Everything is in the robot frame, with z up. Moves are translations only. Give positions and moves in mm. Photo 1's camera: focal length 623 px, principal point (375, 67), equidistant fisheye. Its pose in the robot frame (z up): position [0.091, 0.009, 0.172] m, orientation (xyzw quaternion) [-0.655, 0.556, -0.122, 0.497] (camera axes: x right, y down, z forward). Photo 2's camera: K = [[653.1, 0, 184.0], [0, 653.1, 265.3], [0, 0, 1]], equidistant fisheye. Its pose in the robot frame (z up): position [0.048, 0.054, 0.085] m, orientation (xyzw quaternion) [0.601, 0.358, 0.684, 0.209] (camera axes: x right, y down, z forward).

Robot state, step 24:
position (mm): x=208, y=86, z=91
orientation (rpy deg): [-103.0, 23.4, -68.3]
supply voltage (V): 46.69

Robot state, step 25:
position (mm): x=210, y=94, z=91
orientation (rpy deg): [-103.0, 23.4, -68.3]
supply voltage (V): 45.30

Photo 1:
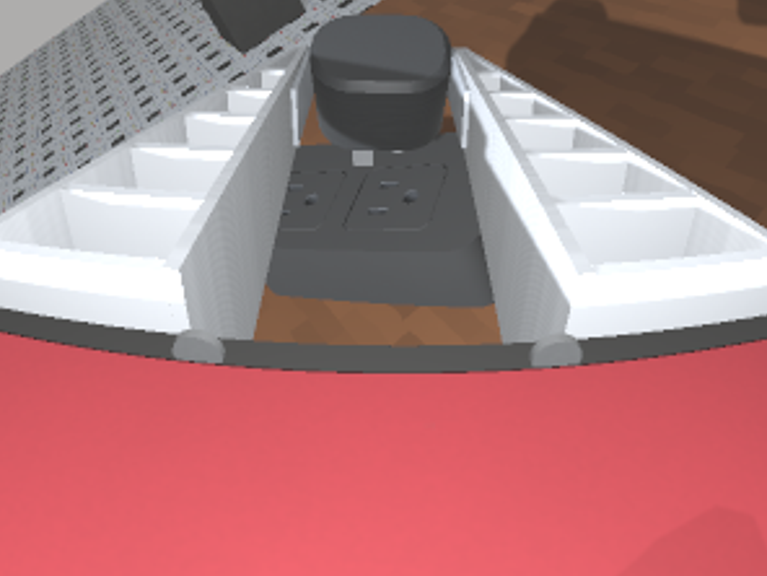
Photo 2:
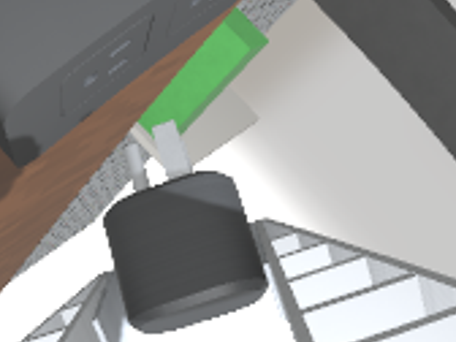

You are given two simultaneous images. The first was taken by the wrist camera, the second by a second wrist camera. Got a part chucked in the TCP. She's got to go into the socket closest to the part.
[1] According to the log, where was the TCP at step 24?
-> x=208, y=86, z=91
